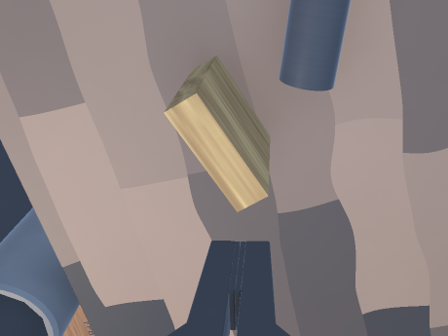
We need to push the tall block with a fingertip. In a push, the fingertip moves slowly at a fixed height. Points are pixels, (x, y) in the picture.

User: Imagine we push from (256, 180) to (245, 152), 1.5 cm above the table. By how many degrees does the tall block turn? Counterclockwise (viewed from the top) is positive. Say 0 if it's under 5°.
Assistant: 0
